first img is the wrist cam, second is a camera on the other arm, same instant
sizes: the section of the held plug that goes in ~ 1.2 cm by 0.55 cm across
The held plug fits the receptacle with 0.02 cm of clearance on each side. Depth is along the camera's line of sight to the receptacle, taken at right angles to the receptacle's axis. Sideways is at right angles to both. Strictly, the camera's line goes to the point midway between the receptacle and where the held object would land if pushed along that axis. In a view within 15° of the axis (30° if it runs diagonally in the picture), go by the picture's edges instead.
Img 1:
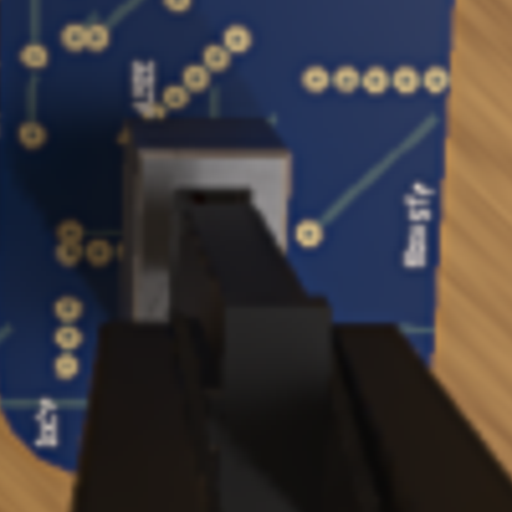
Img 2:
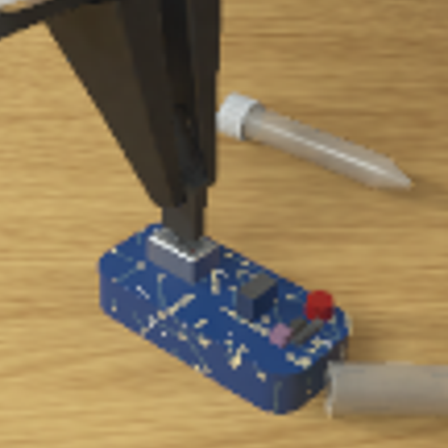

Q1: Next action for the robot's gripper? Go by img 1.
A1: It's lined up and straight, so guide it straight in.
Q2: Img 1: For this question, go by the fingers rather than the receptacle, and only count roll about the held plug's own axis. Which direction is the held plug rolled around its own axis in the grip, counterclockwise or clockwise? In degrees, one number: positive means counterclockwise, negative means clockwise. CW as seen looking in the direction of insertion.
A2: 0
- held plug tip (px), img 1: (217, 288)
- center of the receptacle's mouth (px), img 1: (210, 270)
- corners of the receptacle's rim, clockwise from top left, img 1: (172, 185), (255, 186), (248, 353), (166, 353)
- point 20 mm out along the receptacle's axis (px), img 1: (265, 404)
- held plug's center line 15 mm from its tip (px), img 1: (260, 389)
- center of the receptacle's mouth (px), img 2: (183, 240)
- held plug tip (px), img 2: (183, 230)
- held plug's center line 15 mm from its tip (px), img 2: (184, 186)
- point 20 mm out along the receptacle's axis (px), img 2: (184, 180)
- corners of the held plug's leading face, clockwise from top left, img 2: (161, 226), (174, 218), (206, 235), (193, 243)
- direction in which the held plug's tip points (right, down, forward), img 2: [-0.08, 0.73, 0.68]
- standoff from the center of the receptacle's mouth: 3.2 mm
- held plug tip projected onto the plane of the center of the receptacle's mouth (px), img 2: (183, 240)
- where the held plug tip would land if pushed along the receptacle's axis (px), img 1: (210, 270)
